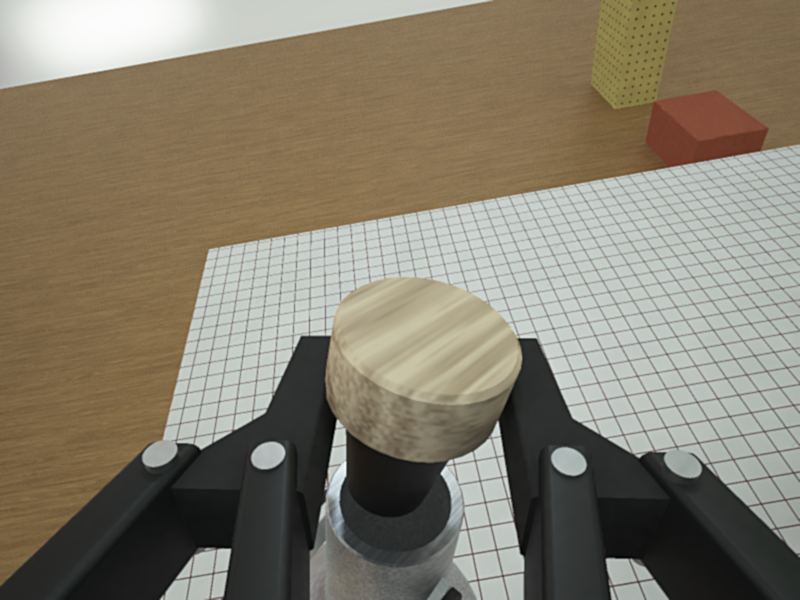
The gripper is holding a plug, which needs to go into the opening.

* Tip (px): [387, 479]
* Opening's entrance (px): [395, 497]
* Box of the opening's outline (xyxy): [339, 451, 451, 551]
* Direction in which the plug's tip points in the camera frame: [-0.19, 0.81, 0.56]
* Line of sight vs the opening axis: 34 degrees
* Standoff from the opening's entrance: 1.3 mm
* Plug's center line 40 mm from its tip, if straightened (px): [403, 327]
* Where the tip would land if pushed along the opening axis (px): [386, 483]

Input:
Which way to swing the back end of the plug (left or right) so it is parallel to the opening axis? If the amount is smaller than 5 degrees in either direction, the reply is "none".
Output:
Left

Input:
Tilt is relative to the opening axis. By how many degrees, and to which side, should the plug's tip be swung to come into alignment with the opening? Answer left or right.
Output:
6 degrees, right

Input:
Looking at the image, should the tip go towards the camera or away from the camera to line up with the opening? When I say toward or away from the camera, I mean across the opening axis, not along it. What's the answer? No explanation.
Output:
Towards

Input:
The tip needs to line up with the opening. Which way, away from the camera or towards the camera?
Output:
Towards
